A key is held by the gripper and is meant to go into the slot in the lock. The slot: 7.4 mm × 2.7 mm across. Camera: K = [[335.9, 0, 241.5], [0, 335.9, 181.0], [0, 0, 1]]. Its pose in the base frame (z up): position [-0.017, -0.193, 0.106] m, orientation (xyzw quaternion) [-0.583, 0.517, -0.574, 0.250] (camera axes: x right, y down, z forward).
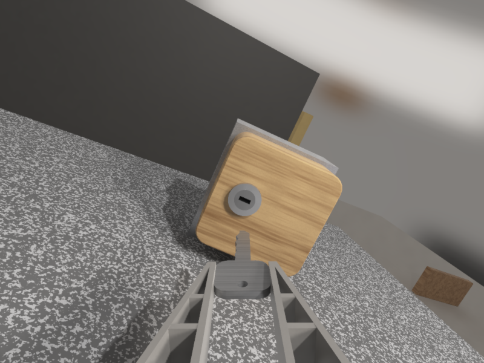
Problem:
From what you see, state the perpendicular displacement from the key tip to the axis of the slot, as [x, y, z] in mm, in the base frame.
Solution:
[0.0, -0.1, 3.8]
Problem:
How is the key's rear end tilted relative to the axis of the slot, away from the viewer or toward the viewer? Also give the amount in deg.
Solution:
3° away
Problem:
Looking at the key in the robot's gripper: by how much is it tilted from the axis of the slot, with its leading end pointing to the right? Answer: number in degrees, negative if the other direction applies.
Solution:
0
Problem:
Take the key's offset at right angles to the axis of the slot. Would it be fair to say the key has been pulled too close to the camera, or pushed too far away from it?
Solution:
pushed
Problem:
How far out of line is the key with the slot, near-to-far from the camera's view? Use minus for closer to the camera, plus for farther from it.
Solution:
+3 mm
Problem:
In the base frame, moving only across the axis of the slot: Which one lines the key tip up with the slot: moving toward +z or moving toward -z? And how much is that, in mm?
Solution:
4 mm +z
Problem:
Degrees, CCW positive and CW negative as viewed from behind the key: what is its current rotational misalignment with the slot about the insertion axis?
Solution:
25°
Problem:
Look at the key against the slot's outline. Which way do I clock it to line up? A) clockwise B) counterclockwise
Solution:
A
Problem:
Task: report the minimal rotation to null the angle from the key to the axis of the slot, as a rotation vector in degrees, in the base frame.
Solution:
[1, 3, -2]
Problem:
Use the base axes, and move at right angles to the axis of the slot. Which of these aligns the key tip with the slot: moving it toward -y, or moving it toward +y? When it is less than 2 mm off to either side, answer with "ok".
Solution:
ok
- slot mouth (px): [244, 200]
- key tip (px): [242, 232]
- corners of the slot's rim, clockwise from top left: [240, 195], [251, 200], [249, 204], [238, 199]
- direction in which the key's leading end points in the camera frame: [0.00, -0.29, 0.96]
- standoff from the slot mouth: 43 mm
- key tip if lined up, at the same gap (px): [245, 226]
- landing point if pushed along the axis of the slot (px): [242, 205]
